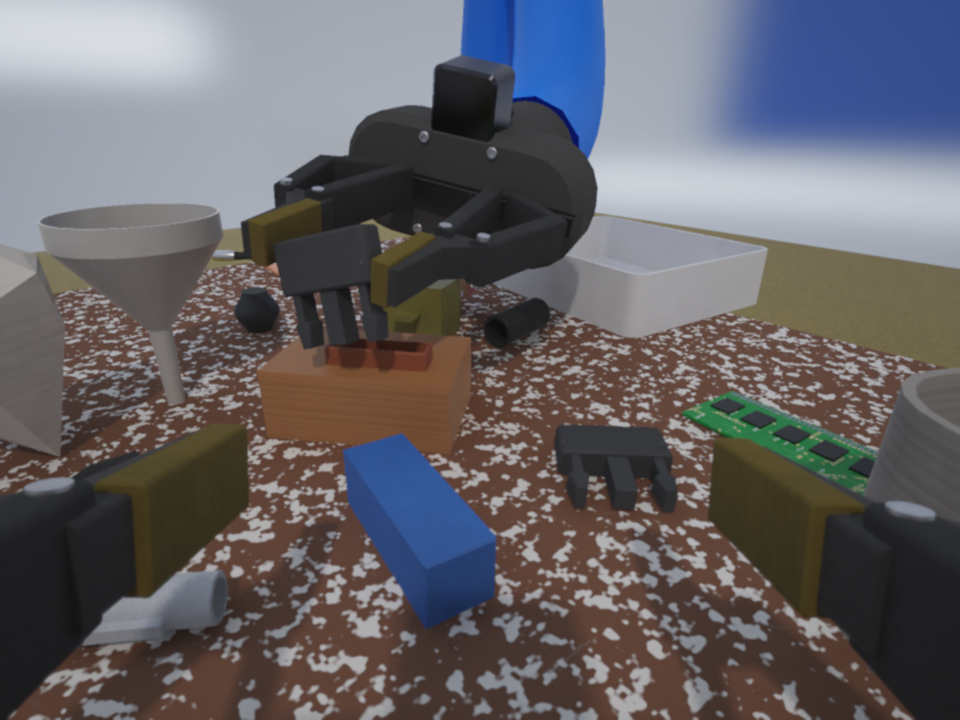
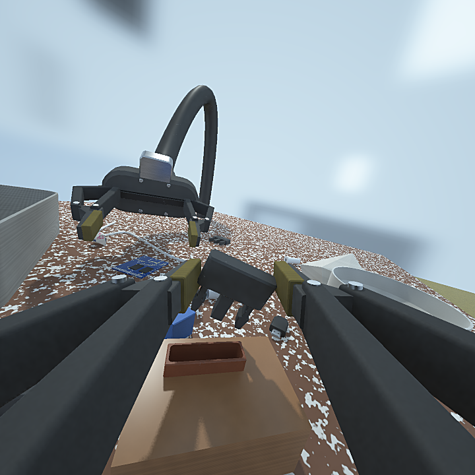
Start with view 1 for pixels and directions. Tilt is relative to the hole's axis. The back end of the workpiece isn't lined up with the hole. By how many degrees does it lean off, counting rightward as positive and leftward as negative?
-7°

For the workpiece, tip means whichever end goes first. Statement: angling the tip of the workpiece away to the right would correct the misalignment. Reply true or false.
false

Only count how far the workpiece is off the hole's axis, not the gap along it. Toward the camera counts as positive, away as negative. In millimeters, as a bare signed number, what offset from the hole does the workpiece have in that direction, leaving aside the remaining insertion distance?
15.0

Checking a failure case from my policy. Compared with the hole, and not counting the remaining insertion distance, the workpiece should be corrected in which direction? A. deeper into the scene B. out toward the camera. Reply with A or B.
A

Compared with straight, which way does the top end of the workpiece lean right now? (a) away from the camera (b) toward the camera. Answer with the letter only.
a

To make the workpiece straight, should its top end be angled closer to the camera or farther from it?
It should be angled closer to the camera.

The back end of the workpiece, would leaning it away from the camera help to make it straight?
No

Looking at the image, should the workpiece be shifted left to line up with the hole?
No

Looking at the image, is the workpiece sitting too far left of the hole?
Yes
